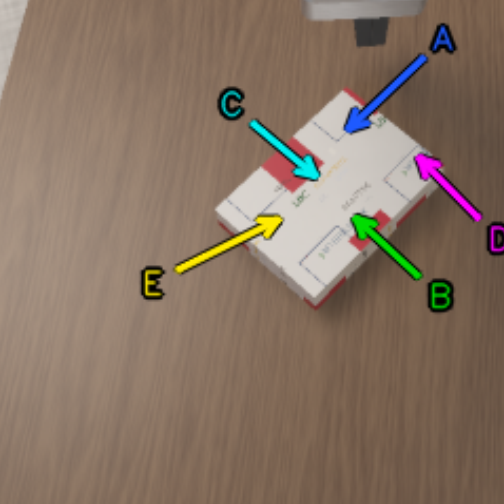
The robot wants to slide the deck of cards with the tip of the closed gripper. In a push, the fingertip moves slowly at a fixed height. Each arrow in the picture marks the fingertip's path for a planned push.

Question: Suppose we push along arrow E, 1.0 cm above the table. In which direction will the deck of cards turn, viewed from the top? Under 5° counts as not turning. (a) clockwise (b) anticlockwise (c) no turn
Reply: c
